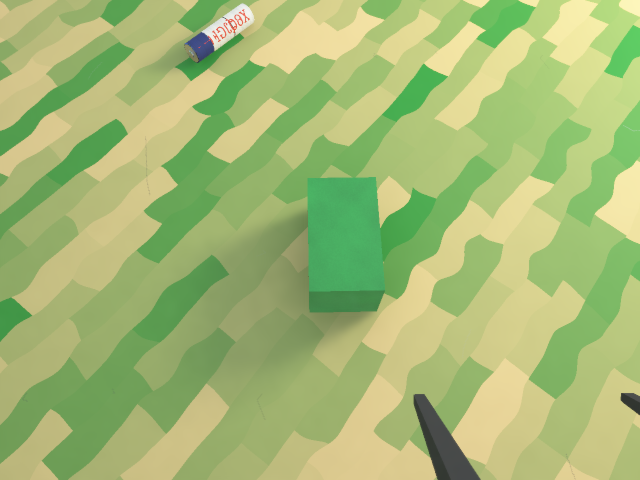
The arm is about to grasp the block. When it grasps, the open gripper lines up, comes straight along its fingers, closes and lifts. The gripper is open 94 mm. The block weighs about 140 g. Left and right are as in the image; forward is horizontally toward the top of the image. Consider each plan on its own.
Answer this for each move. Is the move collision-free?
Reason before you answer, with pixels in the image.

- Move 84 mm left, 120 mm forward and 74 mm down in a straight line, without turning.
Path of the gripper's tip: (522, 397) to (335, 234)
Height above the table: 83 mm to 9 mm
After 91 mm, a finger hits the block at (316, 291).
Answer: No

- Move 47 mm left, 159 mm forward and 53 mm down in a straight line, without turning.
Path of the gripper's tip: (522, 397) to (389, 171)
Height above the table: 83 mm to 30 mm
After 129 mm, a finger hits the block at (335, 217).
Answer: No

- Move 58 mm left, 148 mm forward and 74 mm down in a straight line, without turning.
Path of the gripper's tip: (522, 397) to (370, 200)
Height above the table: 83 mm to 9 mm
After 92 mm, a finger hits the block at (342, 276).
Answer: No
